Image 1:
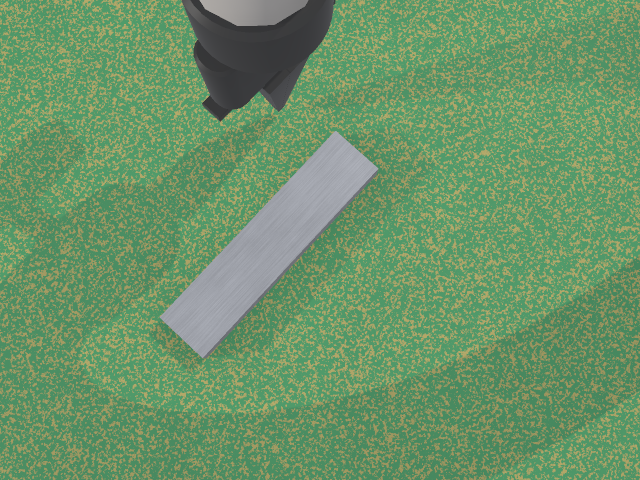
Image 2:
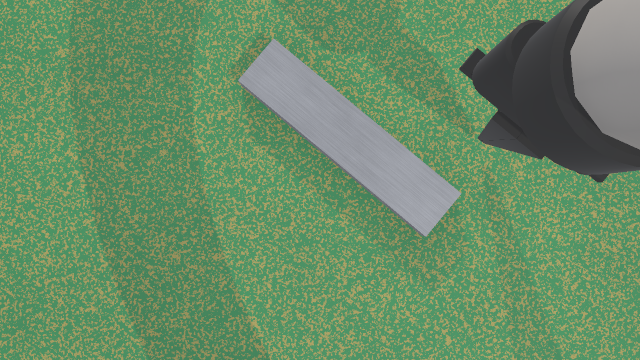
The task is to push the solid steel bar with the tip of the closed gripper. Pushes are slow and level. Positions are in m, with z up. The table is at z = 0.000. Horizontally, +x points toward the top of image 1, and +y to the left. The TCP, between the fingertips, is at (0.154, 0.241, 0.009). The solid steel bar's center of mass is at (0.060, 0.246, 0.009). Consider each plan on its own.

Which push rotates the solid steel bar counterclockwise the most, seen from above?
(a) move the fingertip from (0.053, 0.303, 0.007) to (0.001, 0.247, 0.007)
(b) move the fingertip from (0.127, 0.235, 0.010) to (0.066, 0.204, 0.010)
(a)

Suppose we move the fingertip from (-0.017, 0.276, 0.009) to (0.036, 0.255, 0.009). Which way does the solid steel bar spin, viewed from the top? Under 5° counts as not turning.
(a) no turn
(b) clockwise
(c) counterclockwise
b

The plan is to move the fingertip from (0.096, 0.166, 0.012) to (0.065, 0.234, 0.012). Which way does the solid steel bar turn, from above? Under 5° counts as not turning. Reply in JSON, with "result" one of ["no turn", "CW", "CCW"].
{"result": "CCW"}

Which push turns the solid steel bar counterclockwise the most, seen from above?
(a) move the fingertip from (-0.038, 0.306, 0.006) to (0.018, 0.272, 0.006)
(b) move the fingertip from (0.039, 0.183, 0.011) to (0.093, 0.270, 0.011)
(b)

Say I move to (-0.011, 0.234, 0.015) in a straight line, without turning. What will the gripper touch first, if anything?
The solid steel bar

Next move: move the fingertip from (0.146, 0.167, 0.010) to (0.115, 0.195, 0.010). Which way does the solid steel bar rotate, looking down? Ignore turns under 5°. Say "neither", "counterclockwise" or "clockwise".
neither

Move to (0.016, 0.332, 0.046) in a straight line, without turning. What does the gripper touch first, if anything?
Nothing

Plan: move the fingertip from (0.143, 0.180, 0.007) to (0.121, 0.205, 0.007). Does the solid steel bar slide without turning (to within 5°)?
Yes

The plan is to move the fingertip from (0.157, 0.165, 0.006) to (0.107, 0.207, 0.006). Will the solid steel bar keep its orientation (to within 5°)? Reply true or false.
true

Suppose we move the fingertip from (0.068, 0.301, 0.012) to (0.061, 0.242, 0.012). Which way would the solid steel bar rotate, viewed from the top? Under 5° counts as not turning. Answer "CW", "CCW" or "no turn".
no turn

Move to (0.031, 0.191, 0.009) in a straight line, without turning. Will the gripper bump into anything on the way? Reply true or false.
true
